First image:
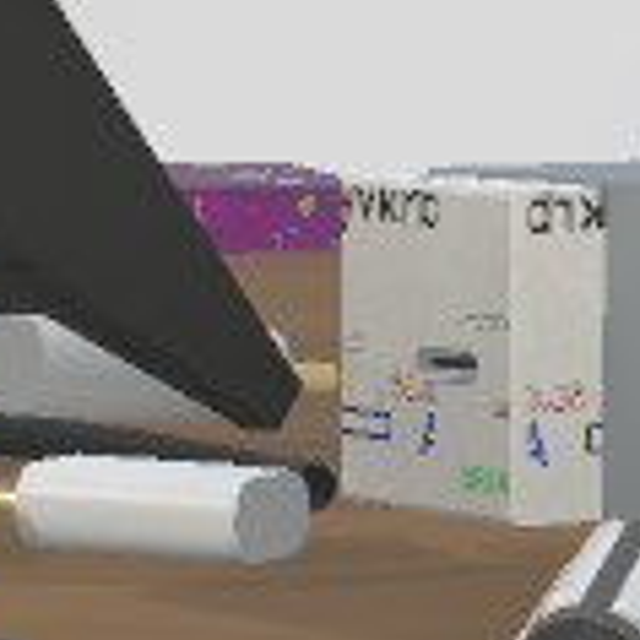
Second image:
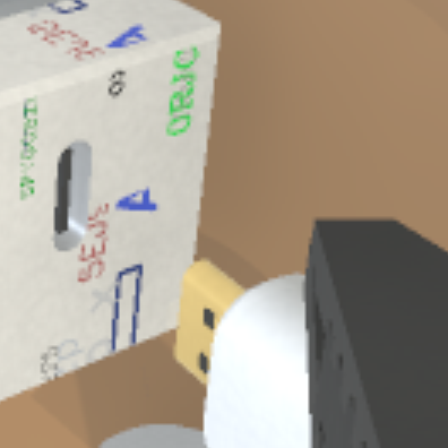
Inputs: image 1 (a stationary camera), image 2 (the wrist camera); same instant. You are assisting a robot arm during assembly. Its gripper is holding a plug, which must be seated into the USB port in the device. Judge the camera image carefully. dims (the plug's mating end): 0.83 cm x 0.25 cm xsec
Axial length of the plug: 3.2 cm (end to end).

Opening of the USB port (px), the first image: (446, 365)
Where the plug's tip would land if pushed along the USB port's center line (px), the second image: (75, 230)
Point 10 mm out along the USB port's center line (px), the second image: (165, 259)
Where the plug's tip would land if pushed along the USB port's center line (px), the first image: (426, 368)
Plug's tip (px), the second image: (191, 310)

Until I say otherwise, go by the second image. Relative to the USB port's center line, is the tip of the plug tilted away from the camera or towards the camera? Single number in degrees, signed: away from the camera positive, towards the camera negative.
3
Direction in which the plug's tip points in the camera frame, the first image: [0.78, 0.01, 0.63]

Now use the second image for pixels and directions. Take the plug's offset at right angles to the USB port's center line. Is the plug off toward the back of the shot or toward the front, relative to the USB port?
Toward the back

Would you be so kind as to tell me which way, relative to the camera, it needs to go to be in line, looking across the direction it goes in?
Toward the camera
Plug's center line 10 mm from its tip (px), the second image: (286, 388)
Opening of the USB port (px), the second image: (72, 196)
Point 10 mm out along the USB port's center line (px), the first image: (355, 371)
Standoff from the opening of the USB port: 12.5 mm
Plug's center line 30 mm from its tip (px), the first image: (19, 364)

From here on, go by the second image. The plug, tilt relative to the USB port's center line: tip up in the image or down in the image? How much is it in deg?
Up, 4°

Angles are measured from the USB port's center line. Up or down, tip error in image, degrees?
Up 4°
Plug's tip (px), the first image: (312, 375)
